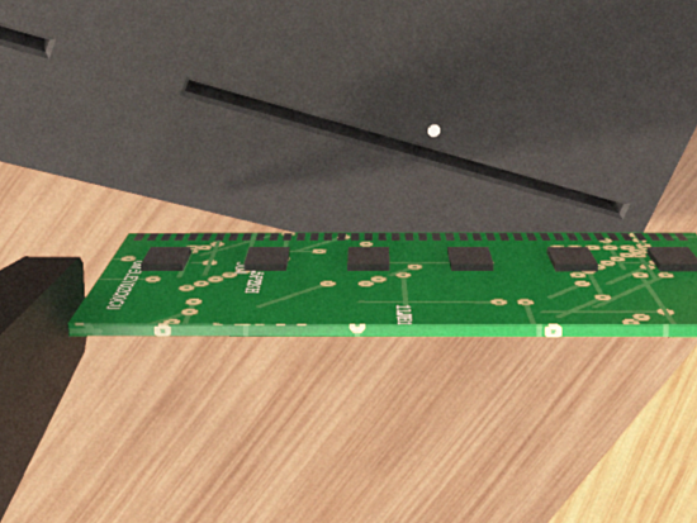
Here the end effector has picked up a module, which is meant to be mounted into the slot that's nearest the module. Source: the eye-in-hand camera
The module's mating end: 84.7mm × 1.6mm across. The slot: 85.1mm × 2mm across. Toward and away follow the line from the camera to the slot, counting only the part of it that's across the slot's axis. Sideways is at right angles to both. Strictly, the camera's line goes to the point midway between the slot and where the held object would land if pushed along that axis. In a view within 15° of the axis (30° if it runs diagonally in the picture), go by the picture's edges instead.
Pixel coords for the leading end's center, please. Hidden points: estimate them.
(410, 237)
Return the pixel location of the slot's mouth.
(423, 153)
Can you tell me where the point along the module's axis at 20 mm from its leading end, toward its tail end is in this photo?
(416, 283)
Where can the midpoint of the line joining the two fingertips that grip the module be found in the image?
(418, 300)
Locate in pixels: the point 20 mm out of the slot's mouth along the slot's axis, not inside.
(466, 206)
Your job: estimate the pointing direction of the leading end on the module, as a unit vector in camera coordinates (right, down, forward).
[0.02, -0.18, 0.98]
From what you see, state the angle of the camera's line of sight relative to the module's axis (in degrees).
18
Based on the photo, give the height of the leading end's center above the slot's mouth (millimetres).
24
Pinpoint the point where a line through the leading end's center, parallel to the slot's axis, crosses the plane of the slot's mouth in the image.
(365, 171)
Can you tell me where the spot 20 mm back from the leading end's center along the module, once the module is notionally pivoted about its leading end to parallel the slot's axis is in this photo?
(458, 307)
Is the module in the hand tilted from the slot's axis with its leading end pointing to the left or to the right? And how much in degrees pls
7° right
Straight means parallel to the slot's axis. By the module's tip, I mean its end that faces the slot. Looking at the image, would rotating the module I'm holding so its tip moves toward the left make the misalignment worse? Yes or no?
No
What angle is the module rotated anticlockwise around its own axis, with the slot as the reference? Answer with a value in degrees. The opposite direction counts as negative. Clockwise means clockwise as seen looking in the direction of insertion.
22
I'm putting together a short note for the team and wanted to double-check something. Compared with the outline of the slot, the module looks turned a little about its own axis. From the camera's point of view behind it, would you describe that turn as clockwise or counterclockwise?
Counterclockwise
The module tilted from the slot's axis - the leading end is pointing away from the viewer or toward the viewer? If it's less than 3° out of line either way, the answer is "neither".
away
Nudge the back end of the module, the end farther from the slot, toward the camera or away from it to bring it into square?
Away from it
